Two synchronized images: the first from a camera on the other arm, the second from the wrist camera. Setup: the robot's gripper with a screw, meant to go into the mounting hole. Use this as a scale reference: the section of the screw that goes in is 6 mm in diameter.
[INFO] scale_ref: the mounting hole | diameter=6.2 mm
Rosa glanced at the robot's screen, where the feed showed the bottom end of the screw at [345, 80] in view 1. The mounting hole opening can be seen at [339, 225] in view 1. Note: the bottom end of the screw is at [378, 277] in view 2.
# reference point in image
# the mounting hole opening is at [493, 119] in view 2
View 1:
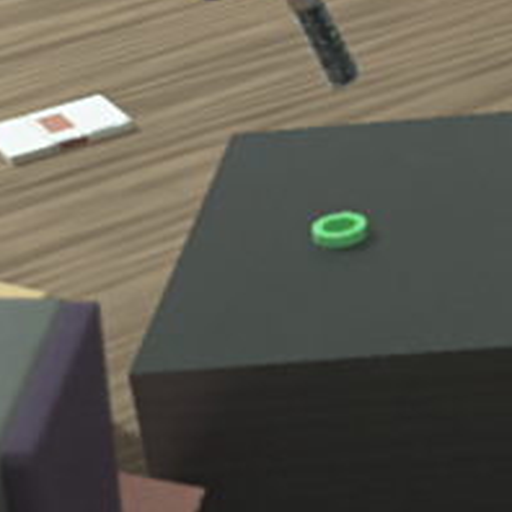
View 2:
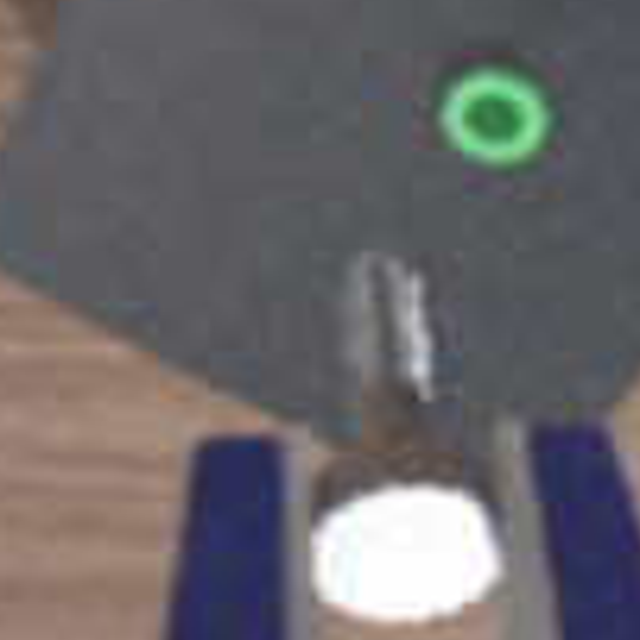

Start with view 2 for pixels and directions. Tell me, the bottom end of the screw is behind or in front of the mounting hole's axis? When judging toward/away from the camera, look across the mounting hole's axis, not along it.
Behind
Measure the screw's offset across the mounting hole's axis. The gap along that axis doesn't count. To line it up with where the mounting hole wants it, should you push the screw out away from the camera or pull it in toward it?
Pull in
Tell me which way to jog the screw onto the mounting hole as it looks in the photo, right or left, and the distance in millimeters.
Right, 5 millimeters
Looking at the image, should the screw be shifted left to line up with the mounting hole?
No
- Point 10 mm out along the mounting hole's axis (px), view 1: [331, 172]
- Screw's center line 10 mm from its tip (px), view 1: [320, 31]
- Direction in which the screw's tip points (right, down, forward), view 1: [0.38, 0.81, 0.45]
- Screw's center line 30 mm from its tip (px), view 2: [402, 531]
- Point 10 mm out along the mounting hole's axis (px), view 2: [473, 177]
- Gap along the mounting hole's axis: 26 mm
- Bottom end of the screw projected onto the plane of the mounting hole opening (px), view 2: [441, 119]
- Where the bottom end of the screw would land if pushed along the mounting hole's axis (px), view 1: [365, 216]
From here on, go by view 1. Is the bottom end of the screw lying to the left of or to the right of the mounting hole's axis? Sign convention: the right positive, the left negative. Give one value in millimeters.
5
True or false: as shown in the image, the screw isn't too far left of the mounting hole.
True
